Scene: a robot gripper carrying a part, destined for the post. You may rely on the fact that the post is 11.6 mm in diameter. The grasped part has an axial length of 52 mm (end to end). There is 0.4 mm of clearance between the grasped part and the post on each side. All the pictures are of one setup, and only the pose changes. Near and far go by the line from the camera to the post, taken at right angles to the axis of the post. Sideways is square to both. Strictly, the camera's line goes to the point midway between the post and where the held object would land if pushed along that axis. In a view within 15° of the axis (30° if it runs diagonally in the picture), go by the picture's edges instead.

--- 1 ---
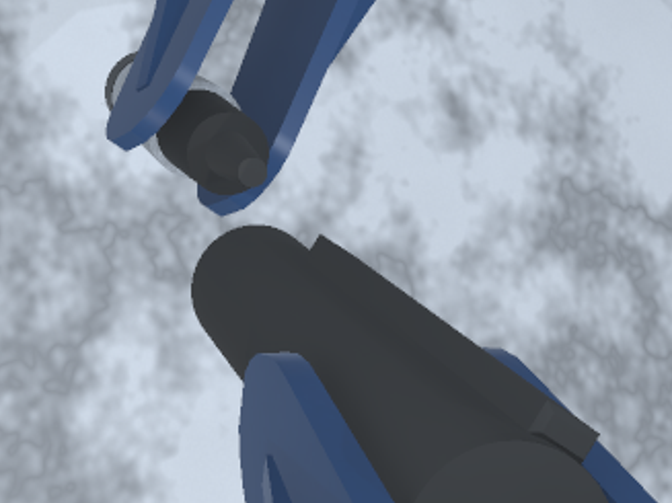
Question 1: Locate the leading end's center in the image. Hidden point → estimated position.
(254, 288)

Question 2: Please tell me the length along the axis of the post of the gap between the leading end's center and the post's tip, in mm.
1.3 mm

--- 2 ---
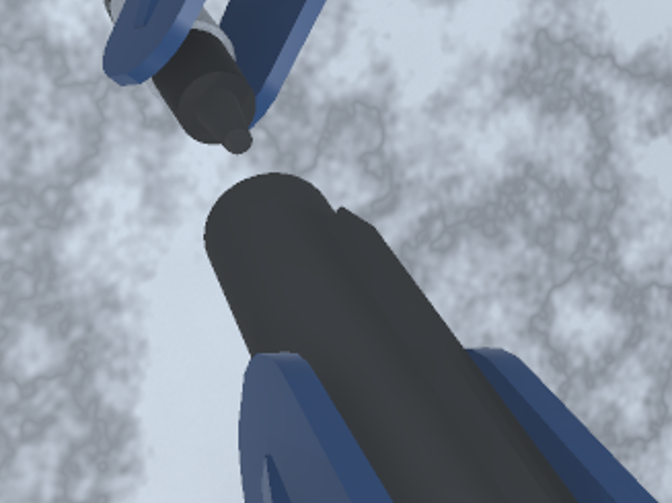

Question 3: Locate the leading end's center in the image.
(268, 230)

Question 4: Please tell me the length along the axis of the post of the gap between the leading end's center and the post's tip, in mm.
11.9 mm

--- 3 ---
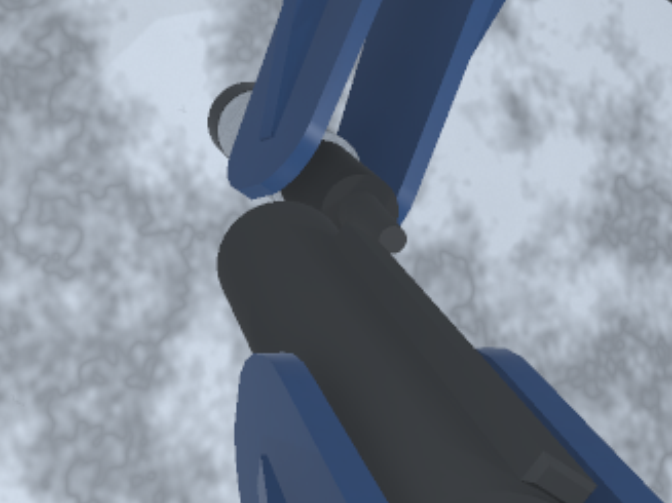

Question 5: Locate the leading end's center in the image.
(281, 262)

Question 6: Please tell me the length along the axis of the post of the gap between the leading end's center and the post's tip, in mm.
6.7 mm

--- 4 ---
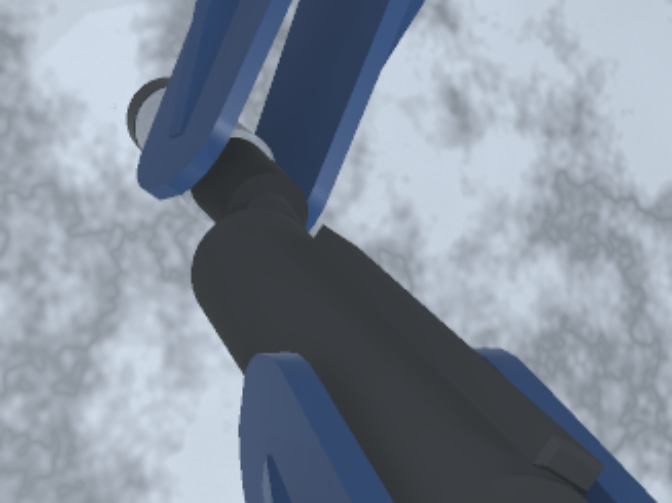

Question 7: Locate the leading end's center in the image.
(253, 270)

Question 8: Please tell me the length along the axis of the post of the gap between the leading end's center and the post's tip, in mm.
0.3 mm

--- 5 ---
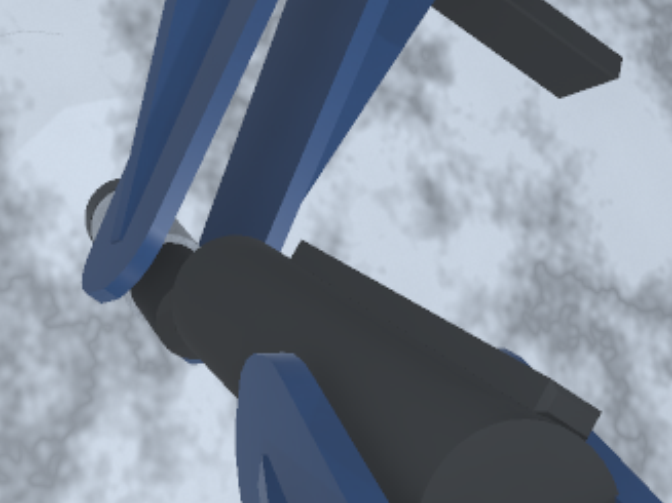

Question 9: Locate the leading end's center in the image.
(233, 299)

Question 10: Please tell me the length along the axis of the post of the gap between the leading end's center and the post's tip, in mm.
8.2 mm

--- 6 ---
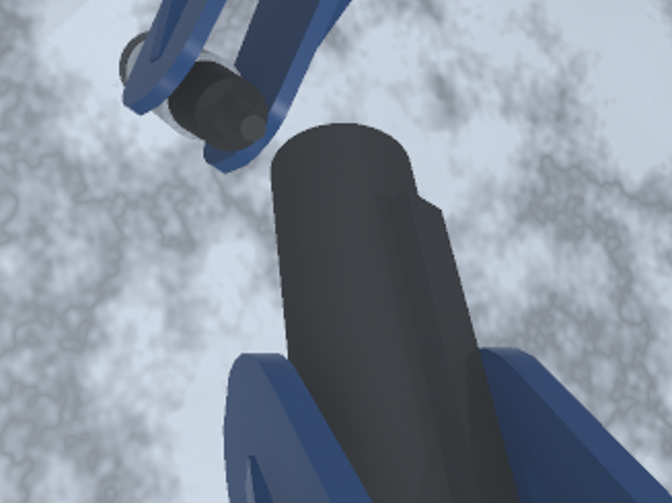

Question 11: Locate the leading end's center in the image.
(339, 170)

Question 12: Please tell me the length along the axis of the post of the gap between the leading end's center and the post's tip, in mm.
24.3 mm

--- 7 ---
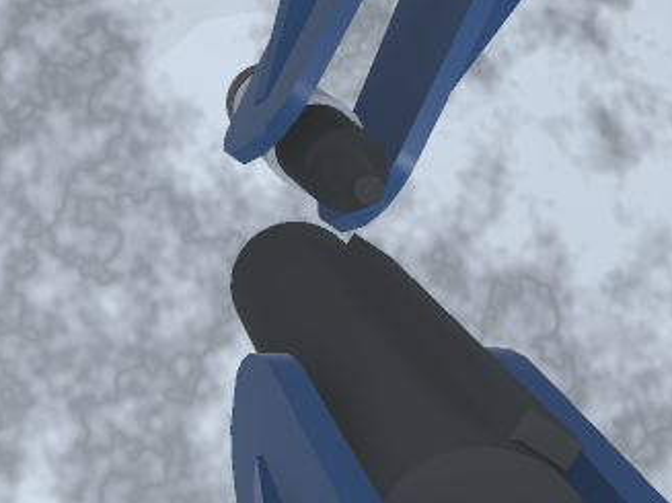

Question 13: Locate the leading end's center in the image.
(295, 284)

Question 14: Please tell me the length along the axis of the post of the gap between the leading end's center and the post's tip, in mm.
0.8 mm

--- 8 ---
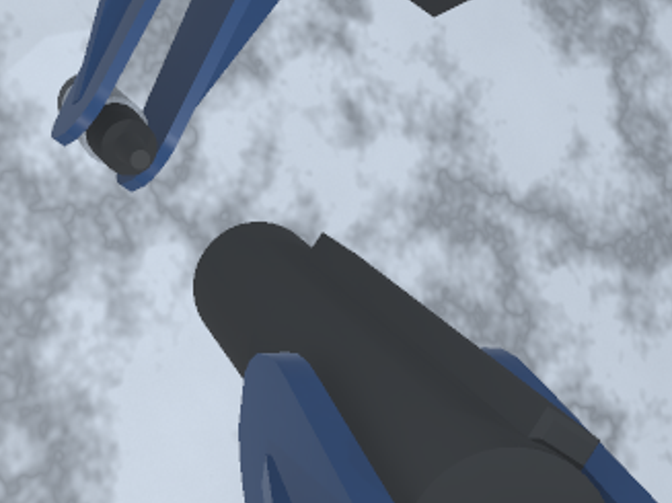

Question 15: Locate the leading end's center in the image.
(255, 284)

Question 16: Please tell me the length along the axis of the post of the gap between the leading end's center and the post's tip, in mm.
63.6 mm
